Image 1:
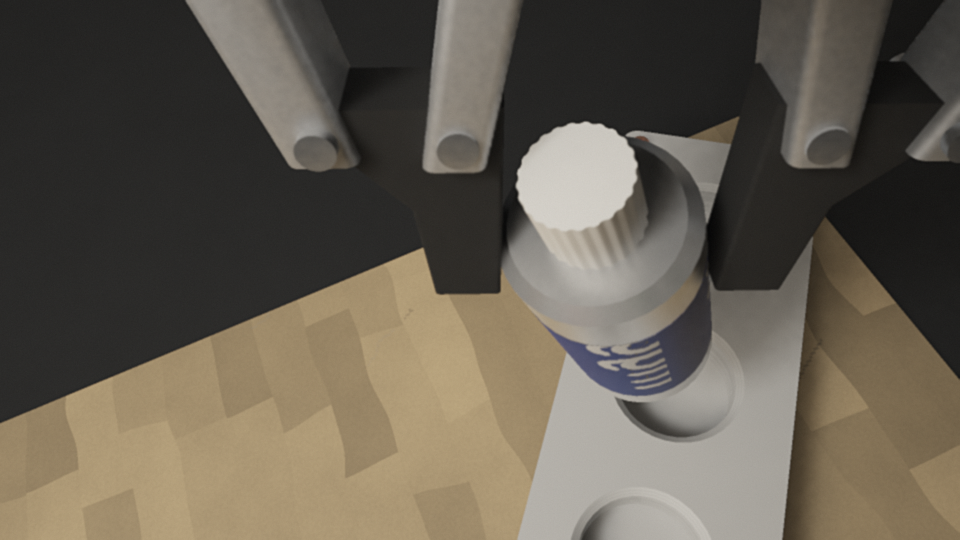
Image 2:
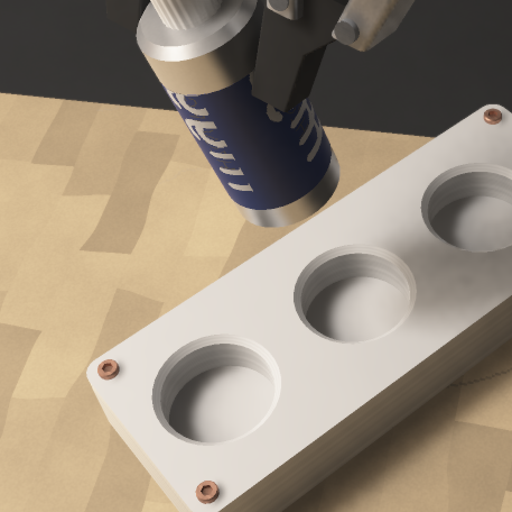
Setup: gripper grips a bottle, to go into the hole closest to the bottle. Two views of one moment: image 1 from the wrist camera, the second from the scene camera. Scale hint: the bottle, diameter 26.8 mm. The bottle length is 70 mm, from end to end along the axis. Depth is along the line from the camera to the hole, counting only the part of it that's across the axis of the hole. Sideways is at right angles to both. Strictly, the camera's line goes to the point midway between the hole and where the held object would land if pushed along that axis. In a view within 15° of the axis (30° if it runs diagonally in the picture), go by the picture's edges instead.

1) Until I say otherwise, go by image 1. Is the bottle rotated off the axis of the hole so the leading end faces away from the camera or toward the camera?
Away

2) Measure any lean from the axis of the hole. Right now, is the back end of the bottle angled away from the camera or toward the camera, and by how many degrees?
Toward the camera, 10.8 degrees

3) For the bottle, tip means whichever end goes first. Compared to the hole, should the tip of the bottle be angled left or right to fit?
Left.

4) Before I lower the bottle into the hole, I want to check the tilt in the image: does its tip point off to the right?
Yes

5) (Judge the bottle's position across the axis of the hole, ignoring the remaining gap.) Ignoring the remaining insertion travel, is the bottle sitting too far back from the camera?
No.
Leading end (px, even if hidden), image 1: (642,337)
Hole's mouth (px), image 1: (676,377)
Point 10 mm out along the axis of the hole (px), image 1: (681,363)
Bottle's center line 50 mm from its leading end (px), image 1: (603,243)
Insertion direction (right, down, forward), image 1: [0.13, 0.47, 0.87]
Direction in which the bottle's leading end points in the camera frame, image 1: [0.32, 0.34, 0.89]
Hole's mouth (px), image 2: (354,292)
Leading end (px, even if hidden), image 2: (290,188)
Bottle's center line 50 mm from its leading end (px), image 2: (207,35)
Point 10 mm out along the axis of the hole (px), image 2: (351,269)
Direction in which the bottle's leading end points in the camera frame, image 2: [0.29, 0.58, 0.76]
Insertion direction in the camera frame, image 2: [0.06, 0.61, 0.79]
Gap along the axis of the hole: 39.4 mm
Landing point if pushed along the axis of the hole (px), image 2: (307,286)
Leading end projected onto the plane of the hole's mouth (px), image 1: (630,398)
